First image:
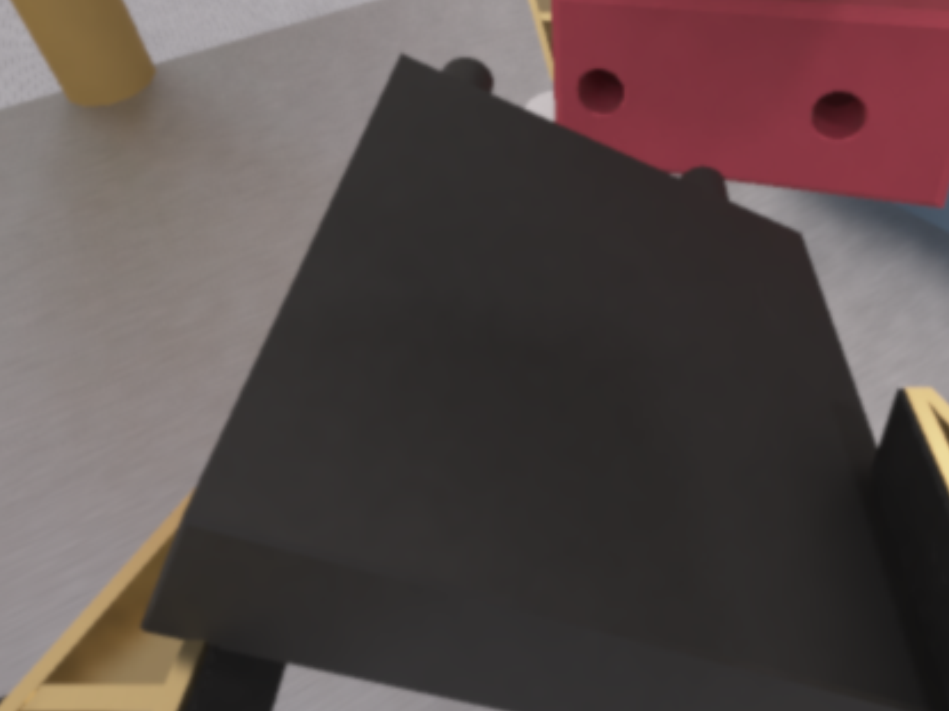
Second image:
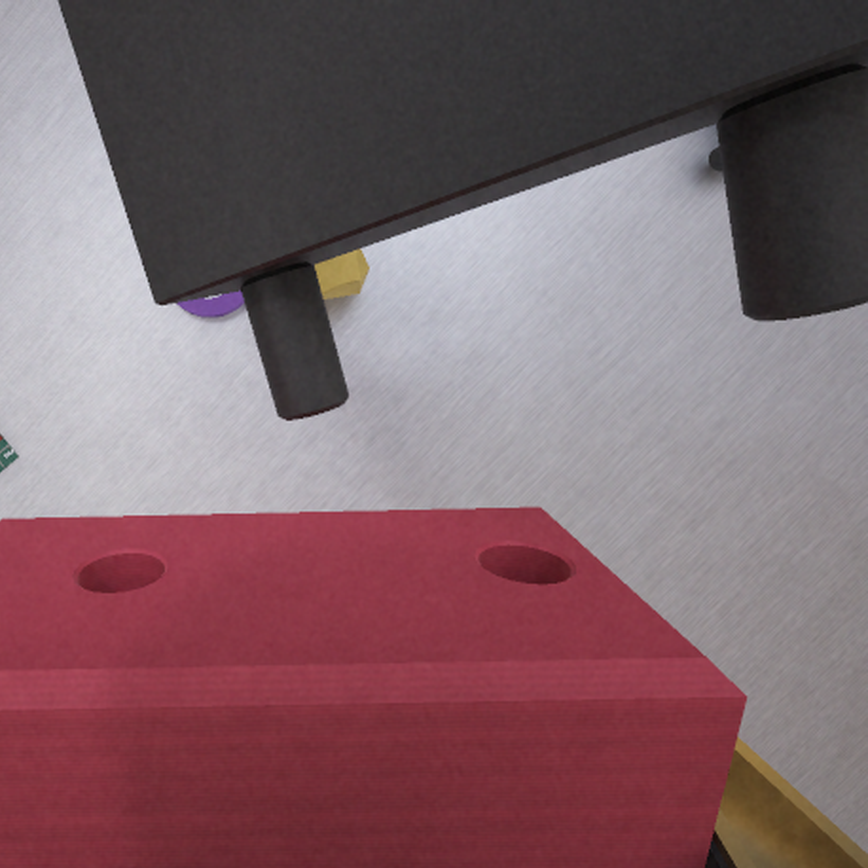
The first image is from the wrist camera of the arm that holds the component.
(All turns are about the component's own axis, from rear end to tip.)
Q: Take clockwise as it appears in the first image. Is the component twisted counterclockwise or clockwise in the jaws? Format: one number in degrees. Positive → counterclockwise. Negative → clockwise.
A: -28.9

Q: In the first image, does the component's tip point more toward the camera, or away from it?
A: away

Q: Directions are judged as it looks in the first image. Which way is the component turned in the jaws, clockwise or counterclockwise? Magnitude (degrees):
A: 28.9 degrees clockwise
